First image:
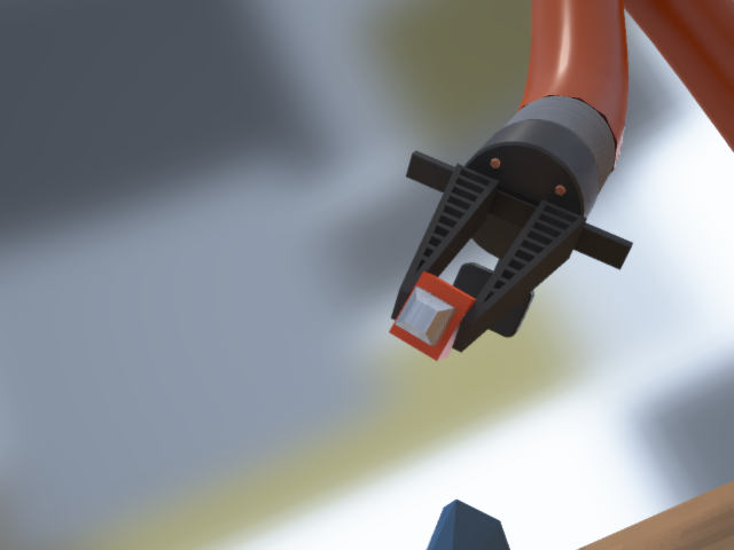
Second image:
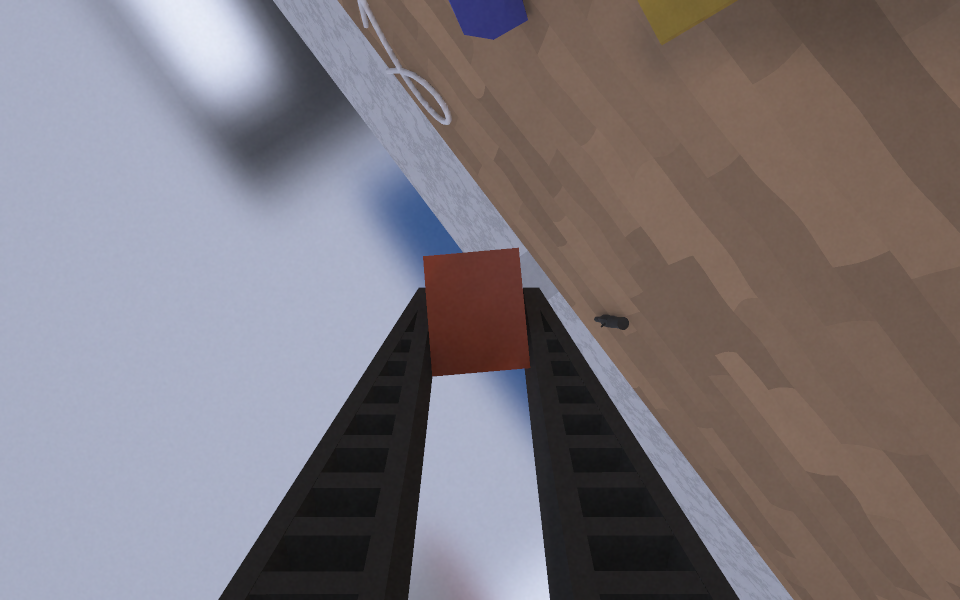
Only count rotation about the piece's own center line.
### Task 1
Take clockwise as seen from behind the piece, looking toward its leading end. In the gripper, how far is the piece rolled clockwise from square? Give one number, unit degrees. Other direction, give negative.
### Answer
-5.0
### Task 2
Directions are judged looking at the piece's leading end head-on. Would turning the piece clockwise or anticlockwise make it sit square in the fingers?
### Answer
Anticlockwise
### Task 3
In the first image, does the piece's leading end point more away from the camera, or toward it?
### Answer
Toward
